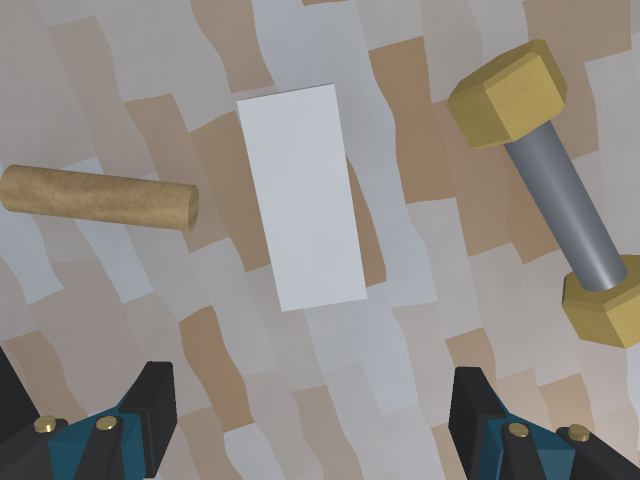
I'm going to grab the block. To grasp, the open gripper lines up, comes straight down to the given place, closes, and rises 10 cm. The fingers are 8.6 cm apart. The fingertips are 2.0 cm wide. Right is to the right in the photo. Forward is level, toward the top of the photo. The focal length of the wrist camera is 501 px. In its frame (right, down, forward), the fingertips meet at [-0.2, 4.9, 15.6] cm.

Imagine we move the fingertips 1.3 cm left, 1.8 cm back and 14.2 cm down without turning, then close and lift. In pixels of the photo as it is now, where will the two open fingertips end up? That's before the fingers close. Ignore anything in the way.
[221, 274] and [366, 277]

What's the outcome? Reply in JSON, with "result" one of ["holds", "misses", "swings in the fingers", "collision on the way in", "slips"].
{"result": "holds"}
